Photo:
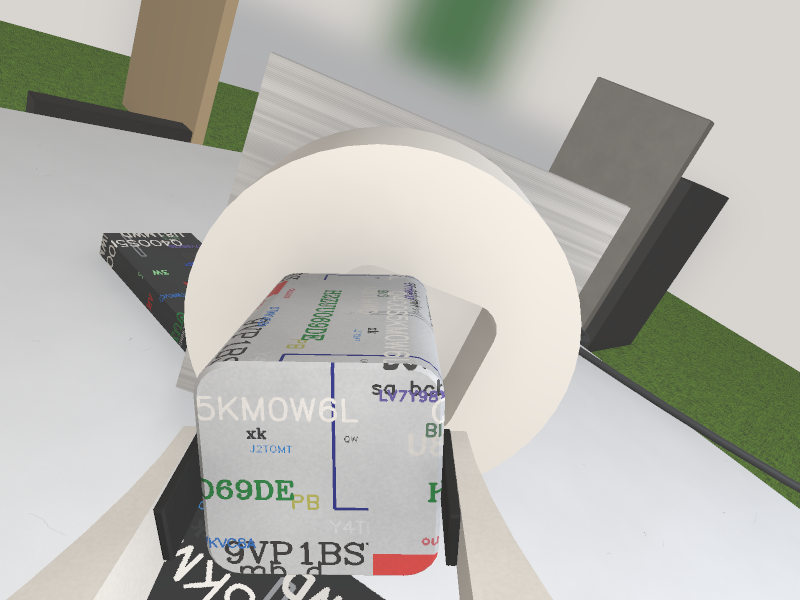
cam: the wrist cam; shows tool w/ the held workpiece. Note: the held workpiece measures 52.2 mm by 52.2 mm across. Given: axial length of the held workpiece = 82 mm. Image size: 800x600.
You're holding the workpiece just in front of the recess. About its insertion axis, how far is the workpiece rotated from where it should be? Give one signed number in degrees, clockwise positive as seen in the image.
-21°

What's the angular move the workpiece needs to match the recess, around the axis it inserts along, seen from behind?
21 degrees clockwise

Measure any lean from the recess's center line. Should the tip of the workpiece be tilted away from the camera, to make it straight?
No

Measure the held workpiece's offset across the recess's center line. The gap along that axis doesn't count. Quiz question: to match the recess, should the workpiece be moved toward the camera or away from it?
Away from it

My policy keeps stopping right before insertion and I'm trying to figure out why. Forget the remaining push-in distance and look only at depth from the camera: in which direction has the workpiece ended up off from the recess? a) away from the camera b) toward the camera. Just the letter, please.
b

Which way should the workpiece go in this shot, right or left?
It should go right.

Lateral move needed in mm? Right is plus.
17.2 mm

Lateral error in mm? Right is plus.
-17.2 mm
